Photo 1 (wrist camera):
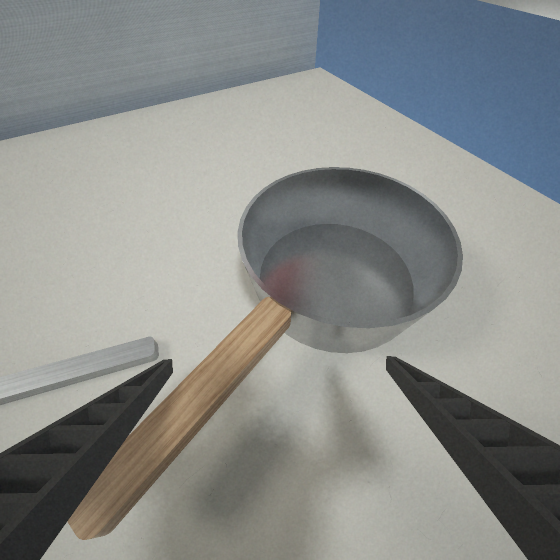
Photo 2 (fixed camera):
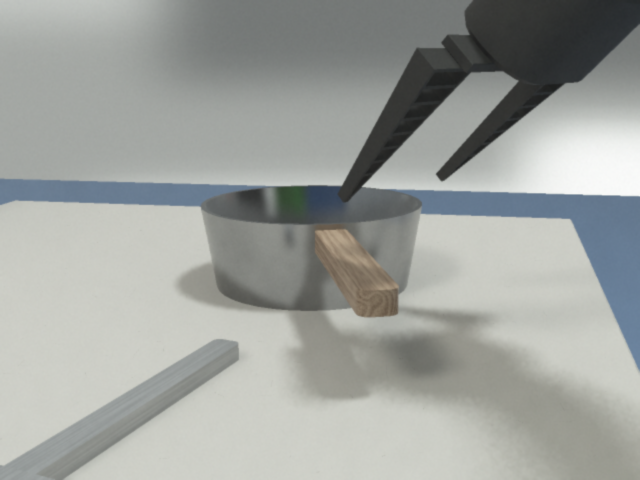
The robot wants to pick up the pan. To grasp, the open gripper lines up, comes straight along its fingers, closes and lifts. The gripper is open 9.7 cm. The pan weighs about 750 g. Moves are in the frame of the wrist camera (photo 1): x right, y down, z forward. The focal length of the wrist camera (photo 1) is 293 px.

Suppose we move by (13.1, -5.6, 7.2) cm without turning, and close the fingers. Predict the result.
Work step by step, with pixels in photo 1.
Open fingertips: (397, 256) and (535, 254)
Their height above the table: 6.9 cm
Way in: clear.
Between the pads: nothing. They close 0.5 cm short of it.
Answer: The fingers miss it, and close on air.

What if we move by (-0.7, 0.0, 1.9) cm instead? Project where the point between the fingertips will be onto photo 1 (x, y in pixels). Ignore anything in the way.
(266, 353)

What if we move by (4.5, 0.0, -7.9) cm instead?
(524, 487)

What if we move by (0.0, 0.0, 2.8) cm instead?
(279, 349)

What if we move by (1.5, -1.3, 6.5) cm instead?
(301, 317)
